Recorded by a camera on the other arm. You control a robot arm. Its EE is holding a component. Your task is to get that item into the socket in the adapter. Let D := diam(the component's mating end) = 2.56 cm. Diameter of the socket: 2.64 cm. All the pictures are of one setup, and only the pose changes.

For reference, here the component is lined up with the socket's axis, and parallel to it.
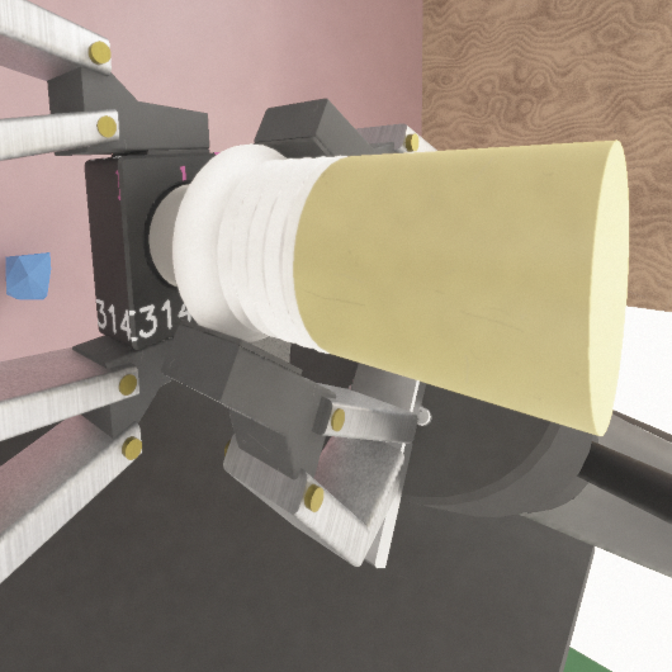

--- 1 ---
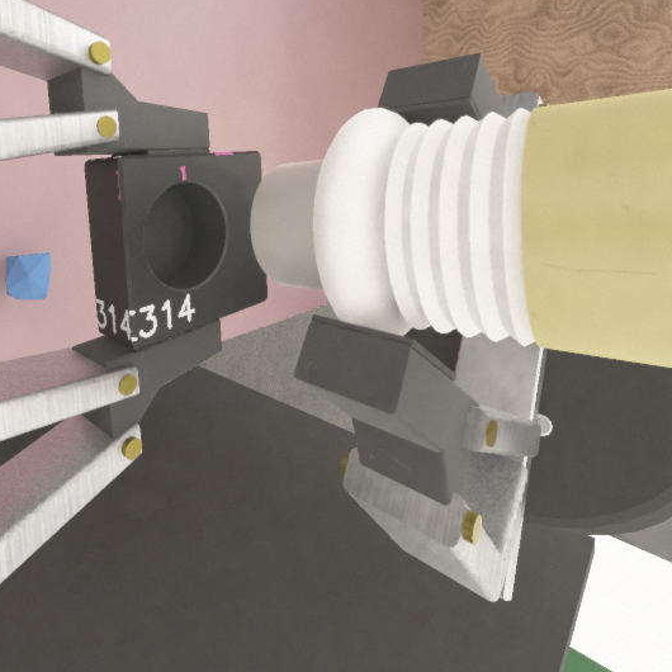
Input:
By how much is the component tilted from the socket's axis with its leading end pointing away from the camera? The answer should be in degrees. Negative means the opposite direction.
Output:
-4

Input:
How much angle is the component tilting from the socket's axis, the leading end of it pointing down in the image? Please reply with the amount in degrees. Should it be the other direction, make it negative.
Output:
3
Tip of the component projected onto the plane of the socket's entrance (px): (205, 218)
